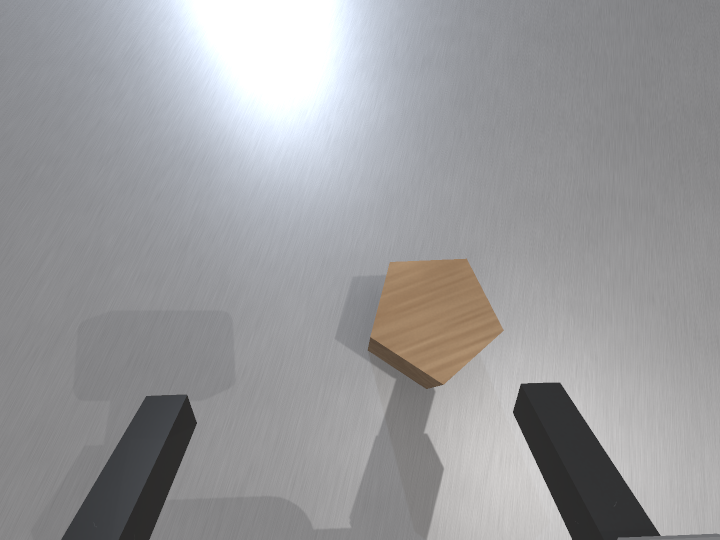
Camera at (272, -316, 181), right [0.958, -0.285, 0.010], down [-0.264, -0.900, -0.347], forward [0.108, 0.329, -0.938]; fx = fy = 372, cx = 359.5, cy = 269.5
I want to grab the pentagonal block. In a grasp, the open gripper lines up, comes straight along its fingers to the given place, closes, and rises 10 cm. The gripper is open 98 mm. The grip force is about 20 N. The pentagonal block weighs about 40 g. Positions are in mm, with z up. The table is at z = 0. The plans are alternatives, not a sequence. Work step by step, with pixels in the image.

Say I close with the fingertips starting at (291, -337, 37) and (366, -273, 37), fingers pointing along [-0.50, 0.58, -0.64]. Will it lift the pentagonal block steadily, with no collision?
Open fingertips: (424, 449) and (536, 237)
Their height above the table: 37 mm
Way in: clear.
The fingers overlap it by 4 mm from their tips.
They meet a corner or a slope.
That's too steep for friction to hold.
Answer: No

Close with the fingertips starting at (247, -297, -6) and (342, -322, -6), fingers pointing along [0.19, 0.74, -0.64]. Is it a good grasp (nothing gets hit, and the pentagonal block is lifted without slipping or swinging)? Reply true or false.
Open fingertips: (294, 382) and (496, 375)
Their height above the table: -6 mm
Way in: a finger hits the table at (265, 417).
Answer: false

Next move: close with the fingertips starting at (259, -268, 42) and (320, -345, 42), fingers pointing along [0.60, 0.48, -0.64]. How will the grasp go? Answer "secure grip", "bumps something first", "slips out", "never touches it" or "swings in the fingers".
Open fingertips: (288, 290) and (514, 449)
Their height above the table: 42 mm
Way in: clear.
Between the pads: nothing. They close 7 mm short of it.
Answer: never touches it

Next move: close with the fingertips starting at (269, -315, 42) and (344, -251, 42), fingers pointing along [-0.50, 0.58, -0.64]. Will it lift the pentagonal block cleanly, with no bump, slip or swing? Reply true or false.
Open fingertips: (346, 405) and (472, 202)
Their height above the table: 42 mm
Way in: clear.
Between the pads: nothing. They close 1 mm to the side of it.
Answer: false
